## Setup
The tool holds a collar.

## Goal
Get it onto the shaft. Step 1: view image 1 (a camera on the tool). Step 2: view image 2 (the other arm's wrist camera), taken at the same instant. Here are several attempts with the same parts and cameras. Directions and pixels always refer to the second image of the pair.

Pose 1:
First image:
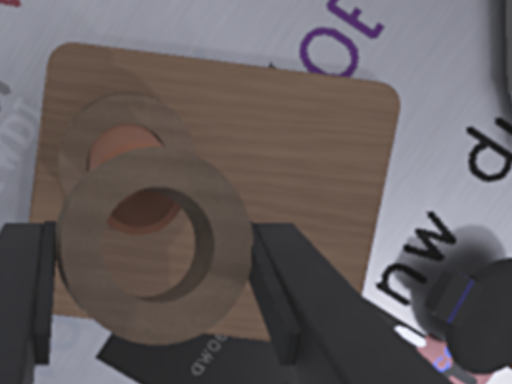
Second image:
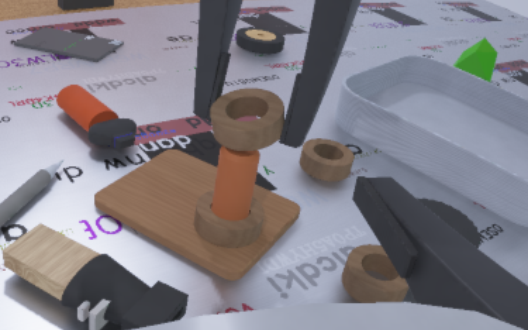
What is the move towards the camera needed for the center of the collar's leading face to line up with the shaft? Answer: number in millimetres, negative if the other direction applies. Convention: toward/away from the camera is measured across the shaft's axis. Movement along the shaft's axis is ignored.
8.0
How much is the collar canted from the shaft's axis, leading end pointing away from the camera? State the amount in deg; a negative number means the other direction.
11

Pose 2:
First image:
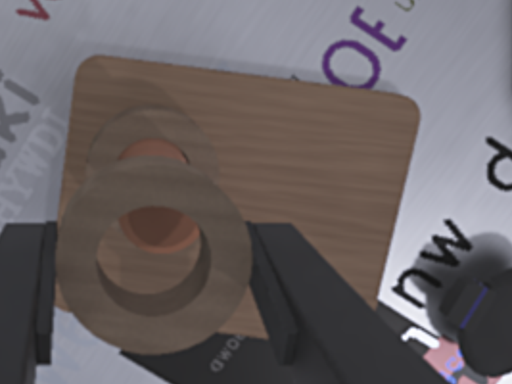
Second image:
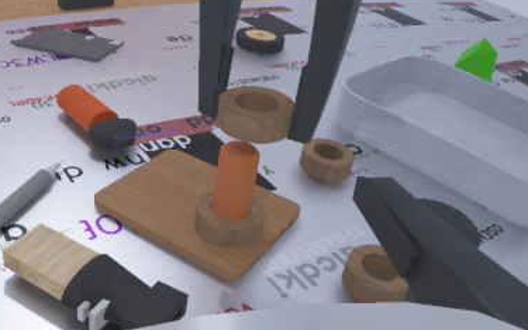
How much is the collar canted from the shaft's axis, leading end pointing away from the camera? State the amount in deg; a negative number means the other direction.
2

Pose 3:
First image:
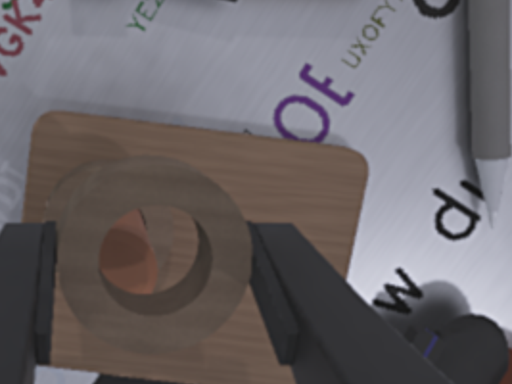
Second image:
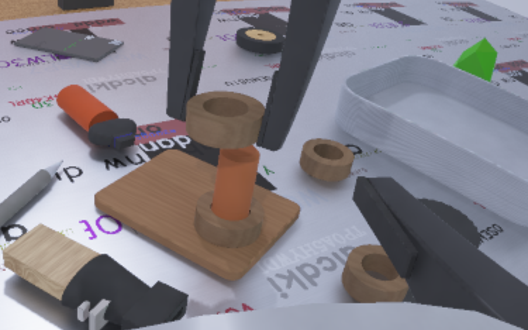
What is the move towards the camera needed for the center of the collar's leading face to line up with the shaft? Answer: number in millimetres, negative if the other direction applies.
-7.4
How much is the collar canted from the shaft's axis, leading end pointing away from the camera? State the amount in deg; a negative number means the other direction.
0

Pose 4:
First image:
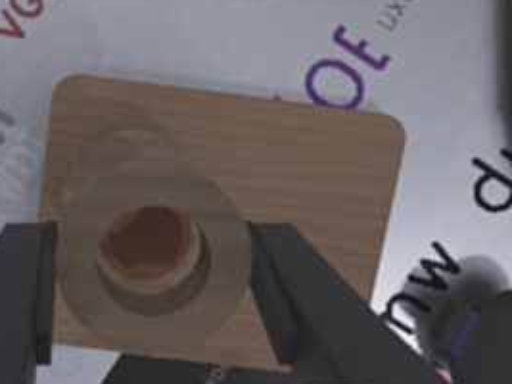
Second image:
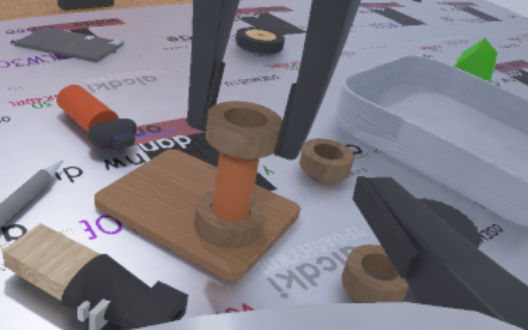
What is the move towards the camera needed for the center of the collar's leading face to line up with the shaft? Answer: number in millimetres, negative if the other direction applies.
0.0
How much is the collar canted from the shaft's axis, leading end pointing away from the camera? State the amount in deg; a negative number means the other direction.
0

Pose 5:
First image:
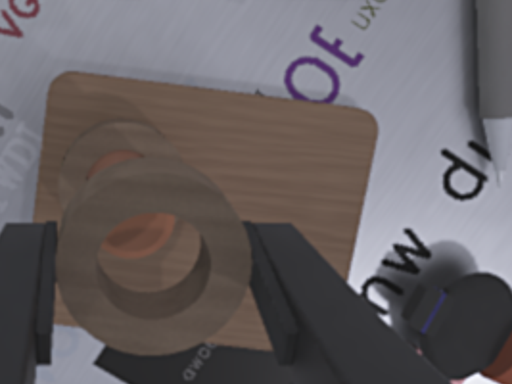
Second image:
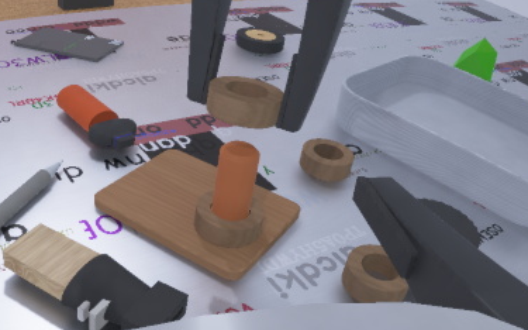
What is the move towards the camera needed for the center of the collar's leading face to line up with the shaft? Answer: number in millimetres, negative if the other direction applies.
1.0
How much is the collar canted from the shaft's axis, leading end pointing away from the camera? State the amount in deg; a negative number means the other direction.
-4
